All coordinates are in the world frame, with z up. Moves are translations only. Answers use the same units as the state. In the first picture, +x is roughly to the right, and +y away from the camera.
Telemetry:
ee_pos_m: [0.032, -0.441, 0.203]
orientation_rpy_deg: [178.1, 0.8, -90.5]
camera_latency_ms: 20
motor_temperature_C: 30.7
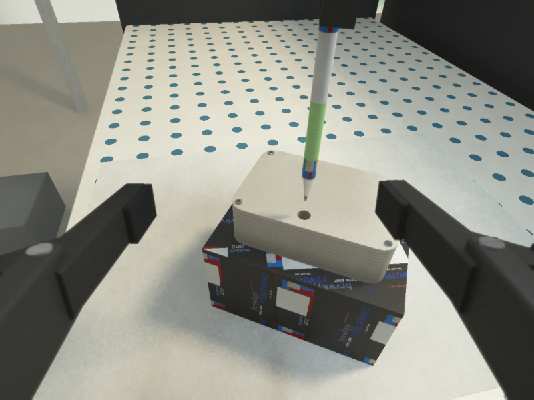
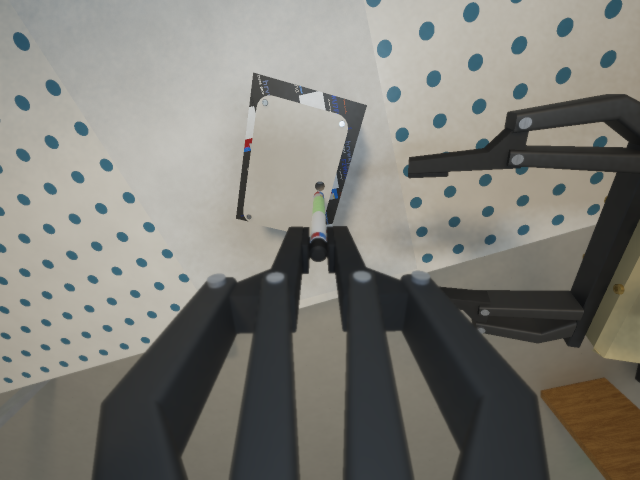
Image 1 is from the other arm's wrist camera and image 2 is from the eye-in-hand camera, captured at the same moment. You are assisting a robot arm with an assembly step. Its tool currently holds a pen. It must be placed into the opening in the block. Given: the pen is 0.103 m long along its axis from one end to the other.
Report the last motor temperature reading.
30.7 C
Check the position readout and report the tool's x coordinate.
0.032
